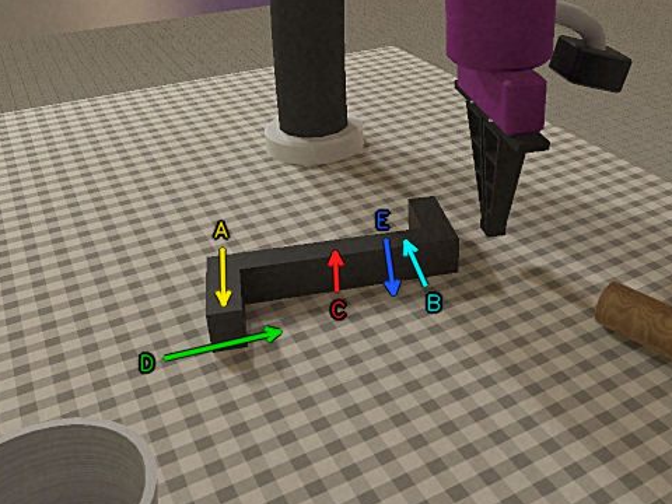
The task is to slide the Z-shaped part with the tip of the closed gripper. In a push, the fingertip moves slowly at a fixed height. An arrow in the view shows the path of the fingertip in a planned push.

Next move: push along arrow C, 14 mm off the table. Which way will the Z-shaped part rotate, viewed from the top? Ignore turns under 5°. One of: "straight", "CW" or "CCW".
straight
